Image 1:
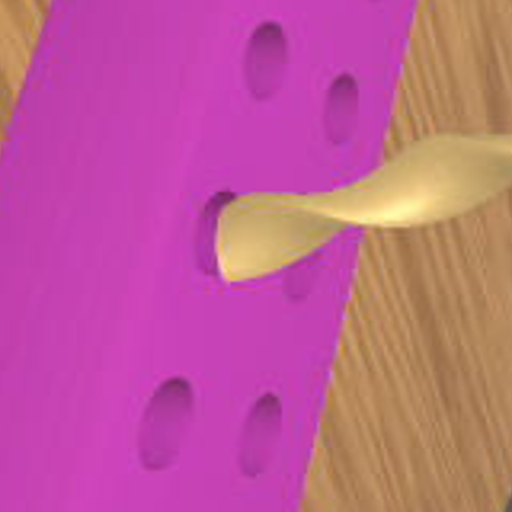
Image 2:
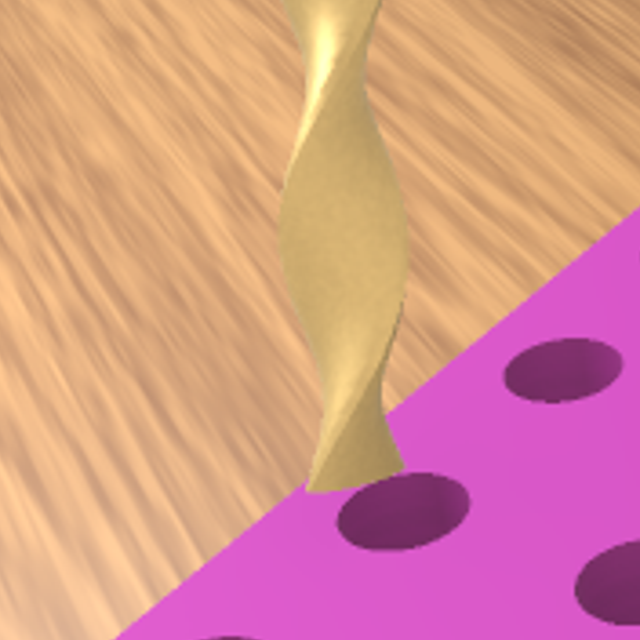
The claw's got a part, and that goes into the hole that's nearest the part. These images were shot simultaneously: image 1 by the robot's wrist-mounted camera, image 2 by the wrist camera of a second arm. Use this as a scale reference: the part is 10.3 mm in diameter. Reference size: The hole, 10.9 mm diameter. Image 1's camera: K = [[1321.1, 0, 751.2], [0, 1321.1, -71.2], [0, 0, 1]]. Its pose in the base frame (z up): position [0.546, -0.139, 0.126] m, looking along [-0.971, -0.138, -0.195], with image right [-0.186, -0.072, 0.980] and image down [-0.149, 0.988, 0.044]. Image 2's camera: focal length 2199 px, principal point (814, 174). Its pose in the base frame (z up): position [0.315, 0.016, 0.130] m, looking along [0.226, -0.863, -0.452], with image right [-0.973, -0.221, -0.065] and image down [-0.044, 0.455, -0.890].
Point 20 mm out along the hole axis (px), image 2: (365, 299)
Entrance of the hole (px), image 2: (403, 511)
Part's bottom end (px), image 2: (356, 478)
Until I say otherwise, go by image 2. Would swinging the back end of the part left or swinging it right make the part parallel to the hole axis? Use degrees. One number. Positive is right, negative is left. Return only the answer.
-7
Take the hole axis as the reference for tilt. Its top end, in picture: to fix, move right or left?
left
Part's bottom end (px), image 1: (228, 243)
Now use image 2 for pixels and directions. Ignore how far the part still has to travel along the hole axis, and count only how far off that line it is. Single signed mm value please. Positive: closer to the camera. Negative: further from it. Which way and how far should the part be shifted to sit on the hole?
1
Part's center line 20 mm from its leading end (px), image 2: (343, 233)
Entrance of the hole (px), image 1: (219, 232)
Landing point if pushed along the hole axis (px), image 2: (362, 513)
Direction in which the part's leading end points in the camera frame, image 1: [-0.93, 0.31, 0.18]
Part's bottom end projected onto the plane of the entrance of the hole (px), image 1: (203, 240)
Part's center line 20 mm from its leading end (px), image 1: (367, 199)
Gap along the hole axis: 3 mm
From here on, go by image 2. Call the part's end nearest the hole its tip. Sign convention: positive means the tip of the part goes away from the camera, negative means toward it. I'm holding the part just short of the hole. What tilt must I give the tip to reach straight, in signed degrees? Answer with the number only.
19
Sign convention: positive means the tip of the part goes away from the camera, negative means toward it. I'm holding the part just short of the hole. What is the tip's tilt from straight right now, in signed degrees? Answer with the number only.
-19
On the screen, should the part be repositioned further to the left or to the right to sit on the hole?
It should be repositioned further to the right.
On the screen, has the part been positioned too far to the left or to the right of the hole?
It has been positioned too far to the left.
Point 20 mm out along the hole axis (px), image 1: (362, 246)
